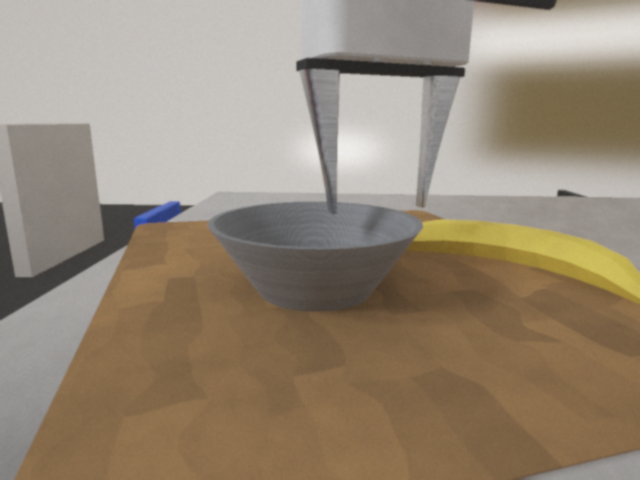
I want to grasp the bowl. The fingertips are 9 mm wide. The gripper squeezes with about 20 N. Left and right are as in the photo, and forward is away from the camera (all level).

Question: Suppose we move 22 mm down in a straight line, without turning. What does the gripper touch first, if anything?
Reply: Nothing
